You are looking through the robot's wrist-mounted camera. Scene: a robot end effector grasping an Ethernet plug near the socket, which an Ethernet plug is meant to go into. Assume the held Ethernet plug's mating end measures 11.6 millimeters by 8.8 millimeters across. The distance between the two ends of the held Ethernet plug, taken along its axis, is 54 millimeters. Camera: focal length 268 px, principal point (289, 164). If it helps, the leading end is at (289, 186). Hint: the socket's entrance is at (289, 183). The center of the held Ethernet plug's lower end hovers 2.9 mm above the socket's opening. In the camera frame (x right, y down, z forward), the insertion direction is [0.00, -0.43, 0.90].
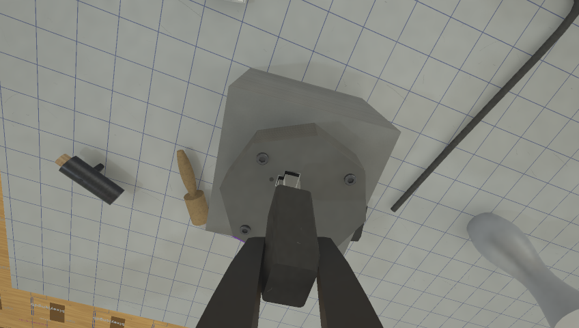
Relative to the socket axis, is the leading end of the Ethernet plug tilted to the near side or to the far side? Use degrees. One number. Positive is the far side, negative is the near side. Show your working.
If it were straight, the Ethernet plug would be seen about 30° from end-on
It's seen about 30° from end-on
Its back end leans 30 - 30 = 0°
Final answer: 0
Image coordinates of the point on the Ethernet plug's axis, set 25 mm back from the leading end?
(289, 220)
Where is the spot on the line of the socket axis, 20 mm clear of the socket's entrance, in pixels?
(289, 208)
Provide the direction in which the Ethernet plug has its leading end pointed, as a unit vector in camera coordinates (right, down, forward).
[0.00, -0.43, 0.90]
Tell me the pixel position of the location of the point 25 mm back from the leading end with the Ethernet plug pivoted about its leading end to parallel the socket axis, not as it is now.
(289, 220)
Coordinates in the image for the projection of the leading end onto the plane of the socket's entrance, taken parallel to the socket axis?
(289, 183)
